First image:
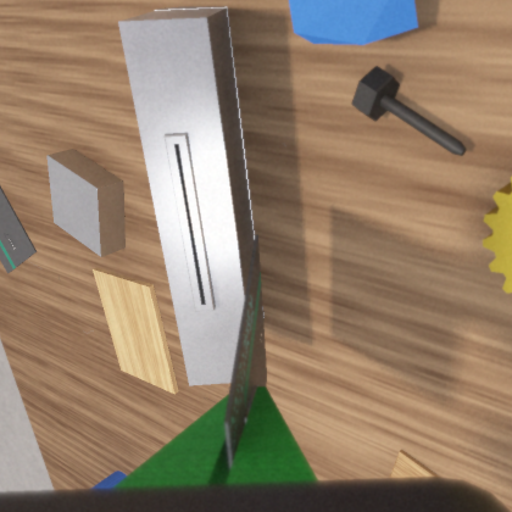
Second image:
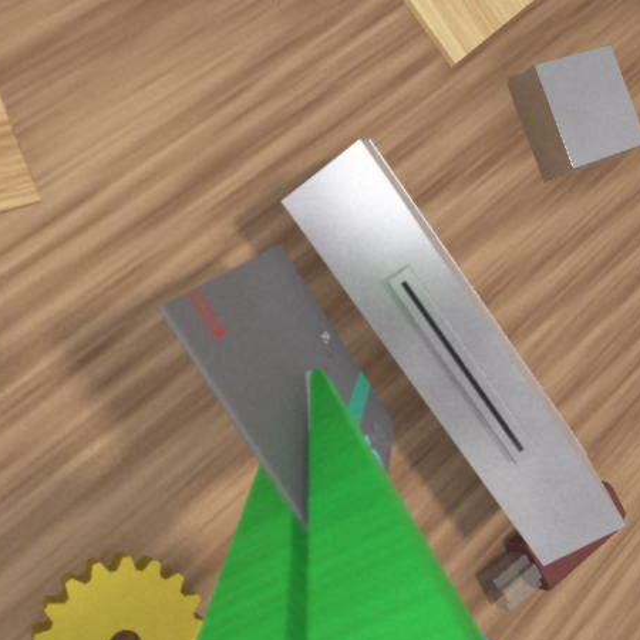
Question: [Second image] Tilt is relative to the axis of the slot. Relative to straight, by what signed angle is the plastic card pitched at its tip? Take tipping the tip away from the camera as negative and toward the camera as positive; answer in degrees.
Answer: -1.9°
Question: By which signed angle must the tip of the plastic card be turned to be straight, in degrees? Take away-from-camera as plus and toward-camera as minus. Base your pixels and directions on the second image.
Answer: -1.9°
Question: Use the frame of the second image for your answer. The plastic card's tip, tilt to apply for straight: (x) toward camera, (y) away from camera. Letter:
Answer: x
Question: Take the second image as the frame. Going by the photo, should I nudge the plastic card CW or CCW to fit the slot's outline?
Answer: Nudge it 3.0° CCW.
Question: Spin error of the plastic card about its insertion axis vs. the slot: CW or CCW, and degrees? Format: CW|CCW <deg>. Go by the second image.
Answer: CW 3.0
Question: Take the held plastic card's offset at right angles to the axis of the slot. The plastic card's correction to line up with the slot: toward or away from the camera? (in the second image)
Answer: Away
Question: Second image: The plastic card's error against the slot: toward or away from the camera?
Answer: Toward
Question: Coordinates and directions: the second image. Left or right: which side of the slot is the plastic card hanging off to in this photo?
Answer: left
